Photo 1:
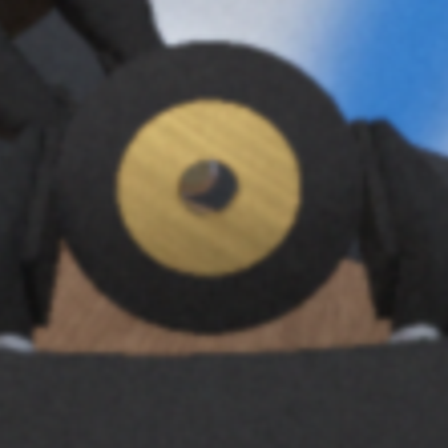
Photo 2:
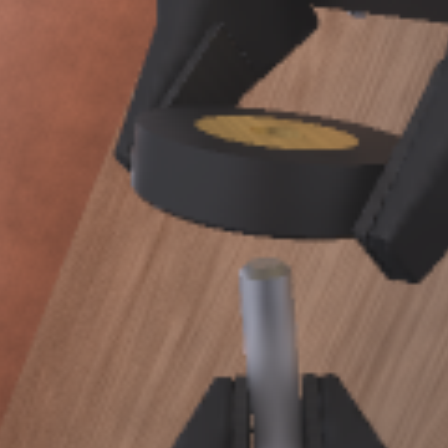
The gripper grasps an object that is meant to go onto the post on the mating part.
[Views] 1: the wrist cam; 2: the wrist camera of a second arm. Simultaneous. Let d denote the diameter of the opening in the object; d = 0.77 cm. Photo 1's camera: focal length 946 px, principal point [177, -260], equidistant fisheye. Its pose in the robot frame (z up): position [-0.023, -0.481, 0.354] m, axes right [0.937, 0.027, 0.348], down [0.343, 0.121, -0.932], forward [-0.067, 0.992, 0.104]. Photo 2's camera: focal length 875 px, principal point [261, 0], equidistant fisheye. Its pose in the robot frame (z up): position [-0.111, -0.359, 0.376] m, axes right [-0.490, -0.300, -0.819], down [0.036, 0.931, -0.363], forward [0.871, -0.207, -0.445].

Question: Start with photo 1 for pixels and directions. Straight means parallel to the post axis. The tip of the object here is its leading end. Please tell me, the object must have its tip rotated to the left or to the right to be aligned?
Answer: To the left.
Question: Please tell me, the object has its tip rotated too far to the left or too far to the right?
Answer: Too far to the right.
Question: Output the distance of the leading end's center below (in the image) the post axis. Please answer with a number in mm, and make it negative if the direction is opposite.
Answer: 3
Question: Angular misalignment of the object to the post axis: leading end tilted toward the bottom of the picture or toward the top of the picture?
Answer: up
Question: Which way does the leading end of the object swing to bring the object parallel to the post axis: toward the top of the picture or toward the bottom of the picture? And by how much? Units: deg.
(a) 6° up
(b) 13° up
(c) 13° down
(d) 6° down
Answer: d
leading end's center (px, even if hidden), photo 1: [209, 185]
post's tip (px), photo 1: [193, 168]
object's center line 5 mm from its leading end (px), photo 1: [208, 186]
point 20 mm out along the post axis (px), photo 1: [216, 156]
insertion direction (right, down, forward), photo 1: [-0.12, 0.51, 0.85]
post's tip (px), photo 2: [264, 262]
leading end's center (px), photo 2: [269, 198]
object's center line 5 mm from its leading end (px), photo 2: [273, 164]
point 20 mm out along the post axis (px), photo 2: [252, 120]
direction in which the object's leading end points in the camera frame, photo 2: [-0.11, 0.99, 0.03]
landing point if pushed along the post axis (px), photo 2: [273, 256]
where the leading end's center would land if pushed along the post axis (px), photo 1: [199, 188]
